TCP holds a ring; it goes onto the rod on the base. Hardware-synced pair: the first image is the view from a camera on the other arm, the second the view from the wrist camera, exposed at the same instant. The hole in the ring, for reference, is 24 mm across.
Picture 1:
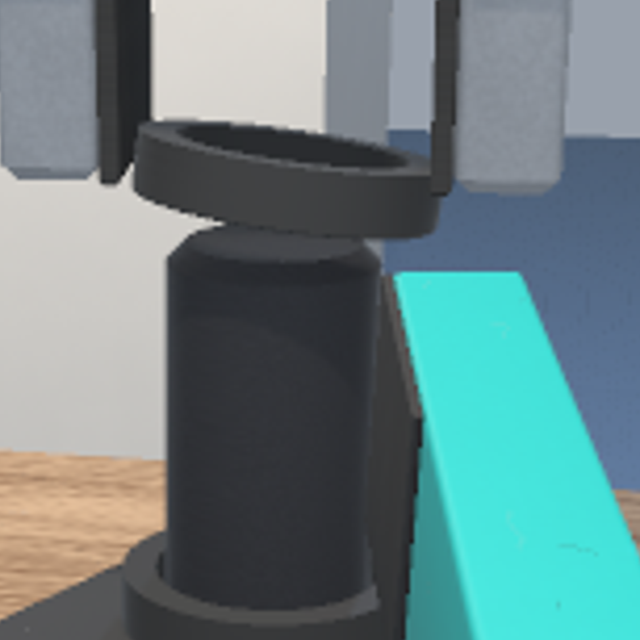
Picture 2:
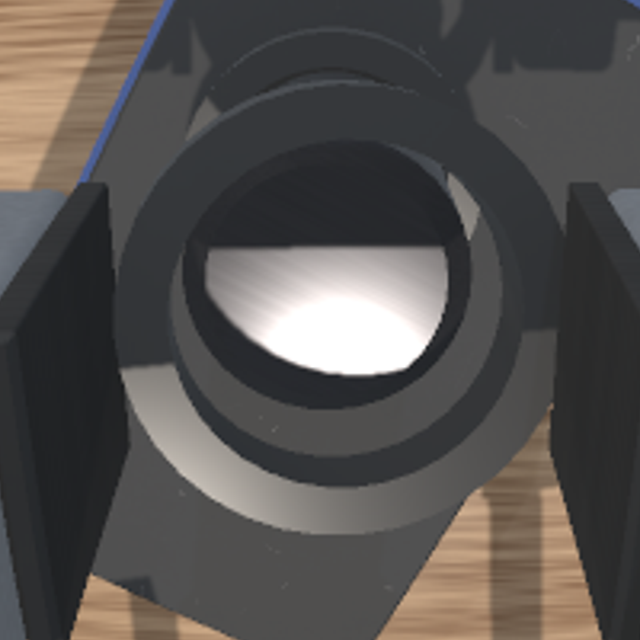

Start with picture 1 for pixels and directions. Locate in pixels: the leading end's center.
(283, 208)

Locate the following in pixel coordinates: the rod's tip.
(273, 241)

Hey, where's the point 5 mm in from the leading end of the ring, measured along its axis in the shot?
(290, 159)

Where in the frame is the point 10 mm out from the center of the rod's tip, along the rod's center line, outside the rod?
(275, 143)

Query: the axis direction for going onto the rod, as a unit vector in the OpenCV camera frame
[0.00, 0.95, 0.32]

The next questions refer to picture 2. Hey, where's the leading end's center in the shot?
(338, 298)

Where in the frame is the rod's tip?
(326, 283)

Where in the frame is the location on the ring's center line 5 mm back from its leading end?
(346, 315)

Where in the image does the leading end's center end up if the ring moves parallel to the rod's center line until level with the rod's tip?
(338, 284)

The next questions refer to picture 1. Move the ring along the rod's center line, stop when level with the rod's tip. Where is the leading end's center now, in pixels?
(282, 241)

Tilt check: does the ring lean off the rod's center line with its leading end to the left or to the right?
Left

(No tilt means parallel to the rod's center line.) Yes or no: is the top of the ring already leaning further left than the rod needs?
no

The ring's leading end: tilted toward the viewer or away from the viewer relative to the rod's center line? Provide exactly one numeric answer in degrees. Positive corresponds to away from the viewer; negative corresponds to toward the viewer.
-4

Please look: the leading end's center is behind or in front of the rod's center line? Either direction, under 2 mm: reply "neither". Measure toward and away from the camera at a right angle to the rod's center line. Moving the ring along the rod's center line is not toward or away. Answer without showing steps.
neither
